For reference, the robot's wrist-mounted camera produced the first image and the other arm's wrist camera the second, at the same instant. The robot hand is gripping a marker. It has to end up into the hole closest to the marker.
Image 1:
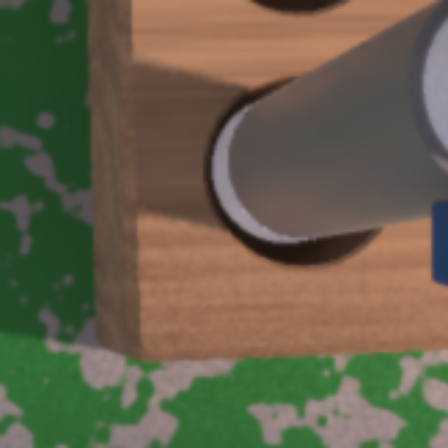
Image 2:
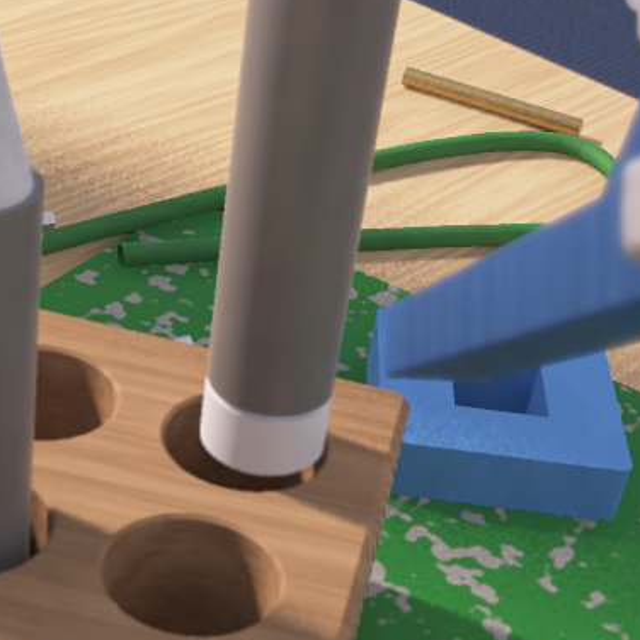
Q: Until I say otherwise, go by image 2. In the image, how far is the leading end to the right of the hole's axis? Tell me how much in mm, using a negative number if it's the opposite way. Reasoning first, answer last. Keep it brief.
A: Leading end at (261,442), hole at (244,439)
Gap along the axis ≈ 0.3 mm
Pushed straight in, it lands at (261,444)
Its miss has a component of 16.9 px right
Scale that way ≈ 6.69 px/mm
Offset = 16.9 / 6.69 = 2.5 mm
Final answer: 2.5

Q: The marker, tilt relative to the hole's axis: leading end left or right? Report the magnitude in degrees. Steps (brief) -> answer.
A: Leading end at (261,442)
50 mm back along its center line: (305,130)
If it were straight, that would be at (312,129)
The difference has a component of 6.3 px left
At about 7.79 px/mm, that's 6.3 / 7.79 = 0.8 mm
Its tail end leans asin(0.8 / 50) = 1° that way, so its leading end points right
Final answer: 1° right

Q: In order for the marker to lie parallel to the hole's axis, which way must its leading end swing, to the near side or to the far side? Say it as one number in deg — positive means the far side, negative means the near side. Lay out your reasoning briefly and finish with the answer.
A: Leading end at (261,442)
50 mm back along its center line: (305,130)
If it were straight, that would be at (312,129)
The difference has a component of 1.7 px to the near side
At about 3.38 px/mm, that's 1.7 / 3.38 = 0.5 mm
Its tail end leans asin(0.5 / 50) = 1° that way, so its leading end points to the far side
Final answer: -1
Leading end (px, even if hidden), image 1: (283,169)
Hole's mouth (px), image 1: (302,170)
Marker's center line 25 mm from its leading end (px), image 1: (330,153)
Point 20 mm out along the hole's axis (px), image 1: (339,159)
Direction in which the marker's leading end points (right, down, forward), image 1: [-0.22, 0.07, 0.97]
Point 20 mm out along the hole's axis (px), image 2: (262,325)
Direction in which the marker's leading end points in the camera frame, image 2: [-0.12, 0.73, 0.67]
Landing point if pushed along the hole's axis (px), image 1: (282,170)
